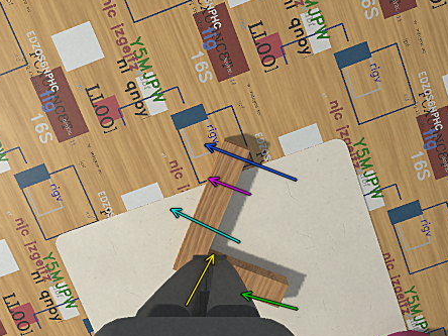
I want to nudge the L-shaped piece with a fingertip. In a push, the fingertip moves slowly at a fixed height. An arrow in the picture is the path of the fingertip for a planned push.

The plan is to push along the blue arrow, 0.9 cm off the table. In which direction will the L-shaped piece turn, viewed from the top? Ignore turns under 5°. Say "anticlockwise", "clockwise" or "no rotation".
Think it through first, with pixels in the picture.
The push goes from (295, 179) to (206, 145).
In the picture, it goes mostly left.
The center of mass is at (223, 235).
The push's line passes above the center of mass.
Pushing left, above the center of mass, turns it counterclockwise.
Answer: anticlockwise
